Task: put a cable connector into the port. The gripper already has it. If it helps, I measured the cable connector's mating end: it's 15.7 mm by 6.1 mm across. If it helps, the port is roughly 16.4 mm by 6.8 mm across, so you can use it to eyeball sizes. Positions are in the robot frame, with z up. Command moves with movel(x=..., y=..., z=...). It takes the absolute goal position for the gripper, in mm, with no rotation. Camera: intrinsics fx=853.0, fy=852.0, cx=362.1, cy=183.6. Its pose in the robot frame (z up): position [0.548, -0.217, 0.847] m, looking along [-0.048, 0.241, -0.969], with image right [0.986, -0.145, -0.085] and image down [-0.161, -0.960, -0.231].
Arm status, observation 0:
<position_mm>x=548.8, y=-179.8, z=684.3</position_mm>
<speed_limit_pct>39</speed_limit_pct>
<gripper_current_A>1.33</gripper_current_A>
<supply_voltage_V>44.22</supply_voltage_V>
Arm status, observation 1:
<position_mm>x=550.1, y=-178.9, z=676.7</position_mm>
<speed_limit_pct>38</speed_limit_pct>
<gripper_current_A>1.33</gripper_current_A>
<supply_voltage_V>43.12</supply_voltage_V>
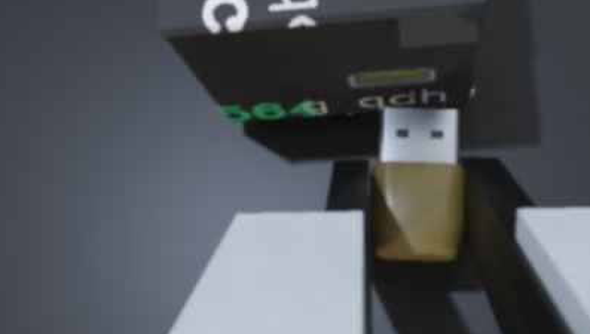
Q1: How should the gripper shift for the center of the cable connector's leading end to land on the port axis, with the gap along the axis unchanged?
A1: movel(x=545.2, y=-178.4, z=682.2)

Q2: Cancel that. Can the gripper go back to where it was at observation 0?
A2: movel(x=548.8, y=-179.8, z=684.3)
